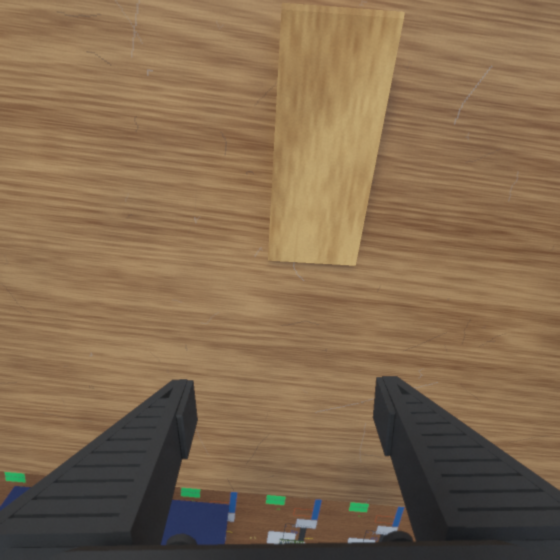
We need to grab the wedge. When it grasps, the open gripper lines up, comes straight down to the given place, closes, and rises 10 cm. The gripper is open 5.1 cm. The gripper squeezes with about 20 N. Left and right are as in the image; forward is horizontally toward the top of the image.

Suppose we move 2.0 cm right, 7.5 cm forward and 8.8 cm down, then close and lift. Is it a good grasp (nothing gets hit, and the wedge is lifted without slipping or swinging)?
Yes

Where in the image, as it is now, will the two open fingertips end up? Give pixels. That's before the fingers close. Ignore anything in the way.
[268, 117] and [391, 115]

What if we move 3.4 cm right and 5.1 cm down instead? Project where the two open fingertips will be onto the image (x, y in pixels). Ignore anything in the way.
[303, 318] and [431, 316]

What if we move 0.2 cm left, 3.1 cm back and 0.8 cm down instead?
[201, 461] and [355, 459]

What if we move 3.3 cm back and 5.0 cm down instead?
[223, 388] and [342, 386]
